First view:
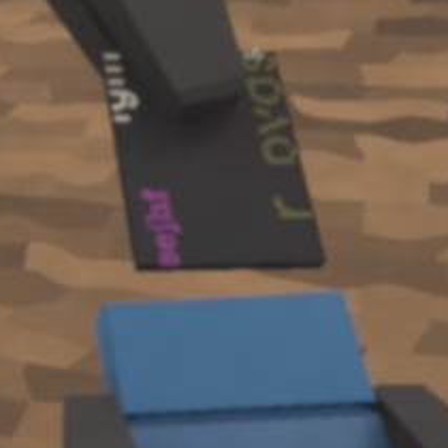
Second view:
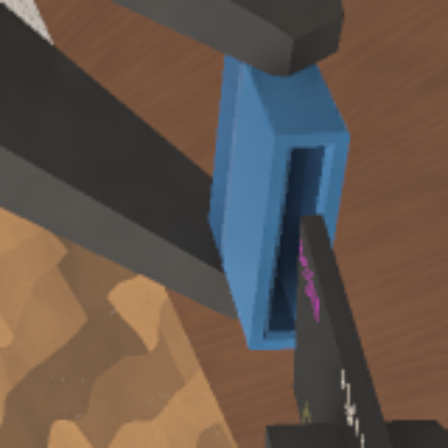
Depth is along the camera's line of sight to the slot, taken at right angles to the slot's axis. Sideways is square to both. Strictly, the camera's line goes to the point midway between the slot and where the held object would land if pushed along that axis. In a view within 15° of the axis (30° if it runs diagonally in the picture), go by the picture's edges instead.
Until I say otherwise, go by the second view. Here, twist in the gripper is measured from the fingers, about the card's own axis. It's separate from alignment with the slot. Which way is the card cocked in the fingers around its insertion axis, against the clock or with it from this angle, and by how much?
Against the clock, 4°
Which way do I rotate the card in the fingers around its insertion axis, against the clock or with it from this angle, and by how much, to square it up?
With the clock, 4°
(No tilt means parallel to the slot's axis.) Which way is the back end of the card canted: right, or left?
It's canted left.
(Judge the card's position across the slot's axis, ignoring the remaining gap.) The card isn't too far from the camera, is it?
Yes, it is.
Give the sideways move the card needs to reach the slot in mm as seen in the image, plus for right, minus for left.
+1 mm
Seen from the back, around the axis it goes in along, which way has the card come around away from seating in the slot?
Counterclockwise
